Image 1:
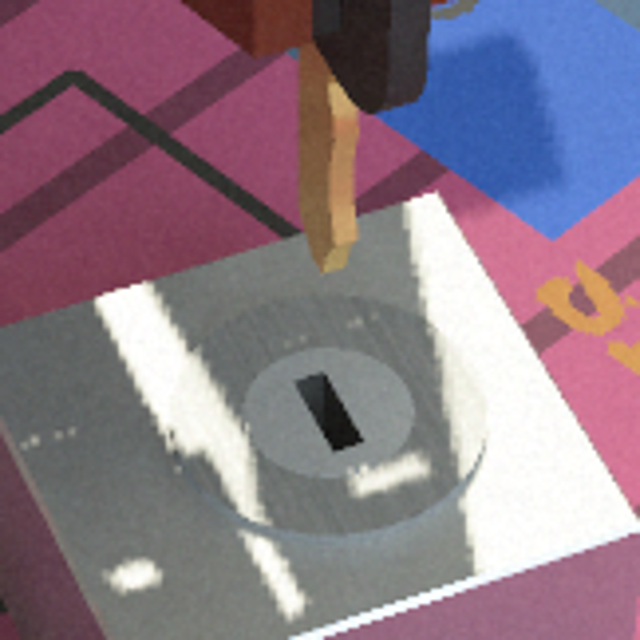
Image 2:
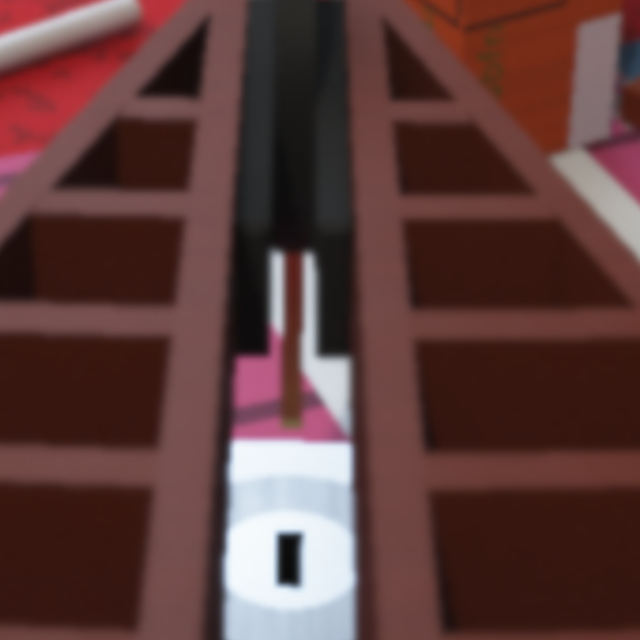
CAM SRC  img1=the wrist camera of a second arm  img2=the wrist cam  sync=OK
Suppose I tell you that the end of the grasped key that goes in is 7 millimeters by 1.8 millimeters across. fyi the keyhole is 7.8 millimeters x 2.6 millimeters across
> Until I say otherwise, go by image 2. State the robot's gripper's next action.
It's lined up and straight, so slide it straight in.
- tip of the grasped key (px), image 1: (328, 260)
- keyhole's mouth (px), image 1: (328, 412)
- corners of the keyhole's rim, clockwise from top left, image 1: (292, 381), (324, 371), (365, 442), (333, 453)
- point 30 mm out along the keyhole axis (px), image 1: (330, 126)
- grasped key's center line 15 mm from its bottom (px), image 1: (329, 111)
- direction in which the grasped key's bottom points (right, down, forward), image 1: [-0.02, 0.58, 0.82]
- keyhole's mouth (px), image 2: (289, 559)
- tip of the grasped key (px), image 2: (291, 421)
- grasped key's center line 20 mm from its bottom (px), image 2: (293, 228)
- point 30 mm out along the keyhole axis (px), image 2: (292, 292)
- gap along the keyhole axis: 16.4 mm
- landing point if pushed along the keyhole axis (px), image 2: (290, 560)
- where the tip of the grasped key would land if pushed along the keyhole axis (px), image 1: (327, 410)
